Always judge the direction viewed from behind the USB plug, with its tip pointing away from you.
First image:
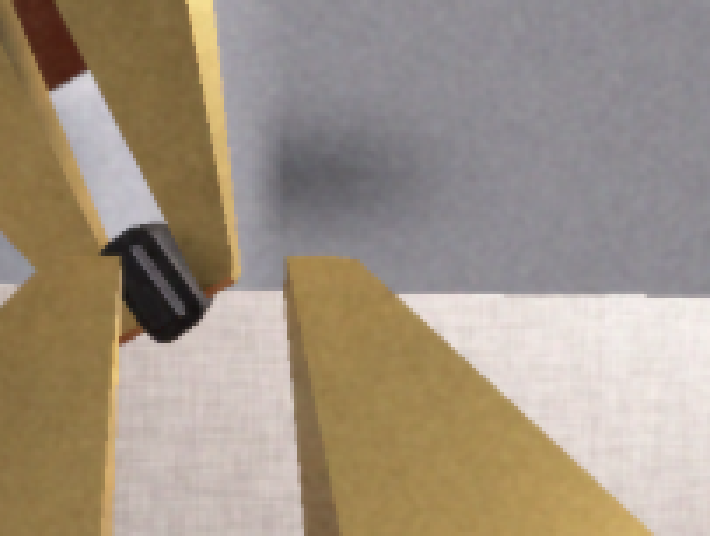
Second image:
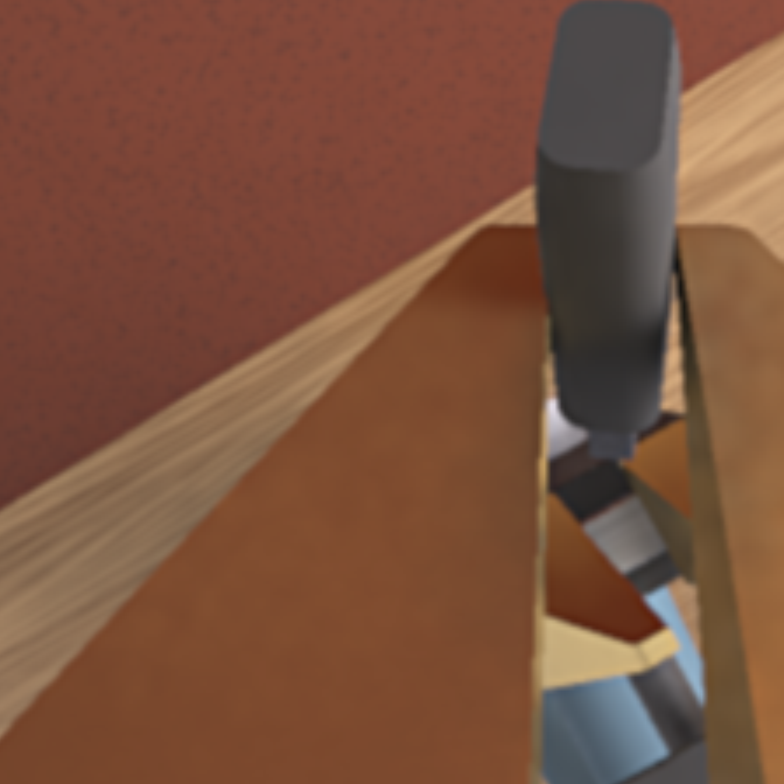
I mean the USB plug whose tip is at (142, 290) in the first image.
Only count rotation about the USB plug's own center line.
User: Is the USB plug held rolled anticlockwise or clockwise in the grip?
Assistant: clockwise
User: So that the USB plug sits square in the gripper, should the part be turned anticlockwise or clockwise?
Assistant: anticlockwise
